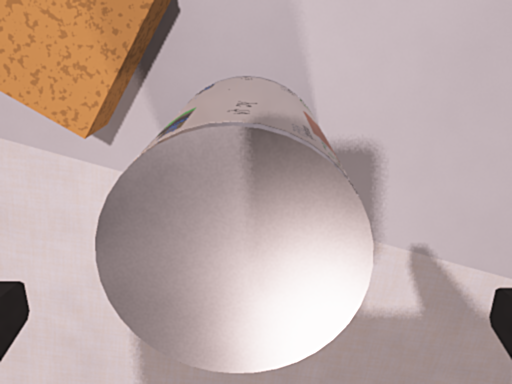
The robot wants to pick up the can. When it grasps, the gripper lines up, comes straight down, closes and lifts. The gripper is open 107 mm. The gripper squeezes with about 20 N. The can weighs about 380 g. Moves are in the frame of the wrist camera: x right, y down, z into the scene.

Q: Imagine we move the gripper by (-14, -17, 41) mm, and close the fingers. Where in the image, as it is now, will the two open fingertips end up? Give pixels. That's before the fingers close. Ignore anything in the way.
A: (49, 213) and (382, 217)

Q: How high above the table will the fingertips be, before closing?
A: 83 mm

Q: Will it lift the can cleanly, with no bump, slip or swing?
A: Yes.
